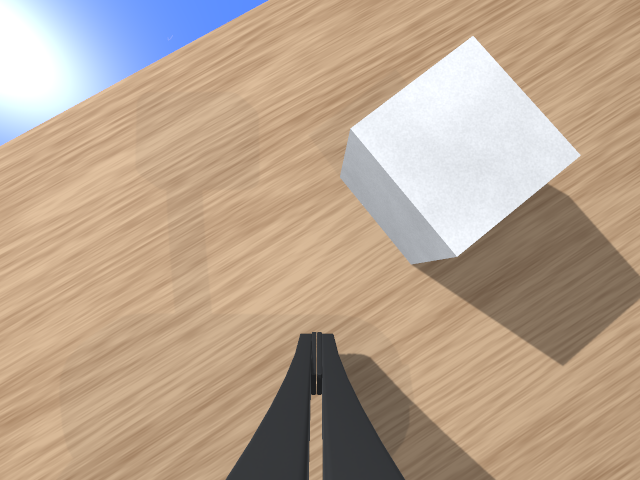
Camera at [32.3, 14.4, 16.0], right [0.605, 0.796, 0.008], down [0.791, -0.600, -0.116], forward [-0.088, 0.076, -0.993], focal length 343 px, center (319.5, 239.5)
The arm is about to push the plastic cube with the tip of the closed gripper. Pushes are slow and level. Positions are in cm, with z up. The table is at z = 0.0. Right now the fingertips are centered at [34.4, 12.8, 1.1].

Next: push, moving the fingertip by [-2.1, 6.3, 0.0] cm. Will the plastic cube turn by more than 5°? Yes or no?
No
